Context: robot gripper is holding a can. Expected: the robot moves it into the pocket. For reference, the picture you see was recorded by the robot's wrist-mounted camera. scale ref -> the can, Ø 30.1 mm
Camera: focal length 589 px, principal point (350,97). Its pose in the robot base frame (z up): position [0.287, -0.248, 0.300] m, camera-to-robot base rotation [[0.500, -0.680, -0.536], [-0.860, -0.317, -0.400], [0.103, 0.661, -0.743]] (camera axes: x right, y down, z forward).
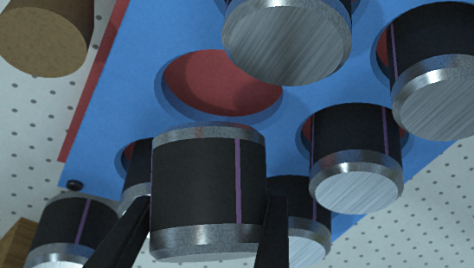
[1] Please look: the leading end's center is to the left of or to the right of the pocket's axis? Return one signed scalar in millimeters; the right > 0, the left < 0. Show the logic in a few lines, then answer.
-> Leading end at (209,134), pocket at (222,96)
Gap along the axis ≈ 19.3 mm
Pushed straight in, it lands at (218,82)
Its miss has a component of 5.6 px to the left
Scale that way ≈ 3.41 px/mm
Offset = 5.6 / 3.41 = 1.6 mm
Final answer: -1.6

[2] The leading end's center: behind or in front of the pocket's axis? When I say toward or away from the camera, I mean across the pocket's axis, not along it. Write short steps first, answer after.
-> Leading end at (209,134), pocket at (222,96)
Gap along the axis ≈ 19.3 mm
Pushed straight in, it lands at (218,82)
Its miss has a component of 12.8 px toward the viewer
Scale that way ≈ 2.14 px/mm
Offset = 12.8 / 2.14 = 6.0 mm
Final answer: in front

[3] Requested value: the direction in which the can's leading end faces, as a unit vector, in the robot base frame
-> [0.43, 0.24, -0.87]

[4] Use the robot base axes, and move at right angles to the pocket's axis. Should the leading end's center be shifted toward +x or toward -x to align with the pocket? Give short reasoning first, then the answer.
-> Move to the right ≈ 1.7 mm, along [0.26, -0.96, 0.04]
Move away from the viewer ≈ 6.0 mm, along [-0.95, -0.26, -0.16]
x: 1.7 × 0.26 + 6.0 × -0.95 = -5.3 mm
Final answer: -x

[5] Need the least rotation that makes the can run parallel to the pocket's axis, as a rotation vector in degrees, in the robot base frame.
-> [-14, 16, -2]

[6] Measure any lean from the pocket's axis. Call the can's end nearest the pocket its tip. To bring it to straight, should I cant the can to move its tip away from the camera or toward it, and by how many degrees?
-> Tip away from the camera, 20°

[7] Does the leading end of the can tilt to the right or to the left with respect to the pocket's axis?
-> left

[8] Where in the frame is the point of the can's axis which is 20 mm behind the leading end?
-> (210,207)

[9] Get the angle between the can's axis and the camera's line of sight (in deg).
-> 74 deg

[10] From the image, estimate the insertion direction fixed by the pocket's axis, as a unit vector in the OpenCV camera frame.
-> [-0.02, -0.76, 0.64]

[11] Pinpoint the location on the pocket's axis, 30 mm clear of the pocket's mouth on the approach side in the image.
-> (208,180)
